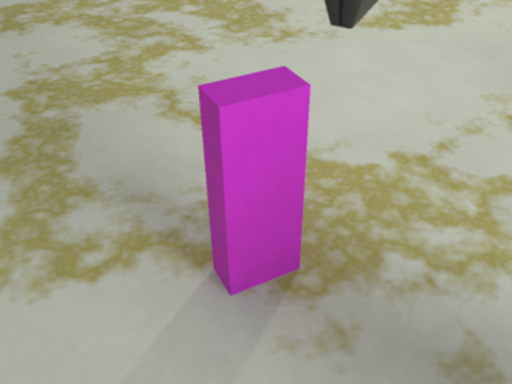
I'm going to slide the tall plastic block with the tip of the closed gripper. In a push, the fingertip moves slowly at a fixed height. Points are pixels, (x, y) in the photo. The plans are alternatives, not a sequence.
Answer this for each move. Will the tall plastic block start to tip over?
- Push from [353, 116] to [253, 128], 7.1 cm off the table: Yes.
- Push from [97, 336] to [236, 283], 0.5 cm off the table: No.
